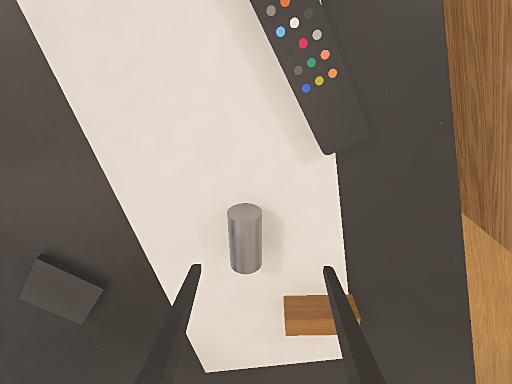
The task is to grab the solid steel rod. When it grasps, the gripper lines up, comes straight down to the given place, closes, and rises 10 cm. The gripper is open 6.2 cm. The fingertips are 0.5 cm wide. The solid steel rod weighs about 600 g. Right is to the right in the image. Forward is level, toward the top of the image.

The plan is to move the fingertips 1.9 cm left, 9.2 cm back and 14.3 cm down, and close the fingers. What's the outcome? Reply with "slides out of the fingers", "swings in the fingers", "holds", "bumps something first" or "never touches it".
holds

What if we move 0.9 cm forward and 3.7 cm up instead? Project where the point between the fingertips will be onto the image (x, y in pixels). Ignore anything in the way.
[261, 317]

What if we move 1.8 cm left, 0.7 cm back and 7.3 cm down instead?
[239, 206]

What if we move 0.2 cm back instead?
[261, 270]

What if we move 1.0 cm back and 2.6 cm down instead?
[262, 249]
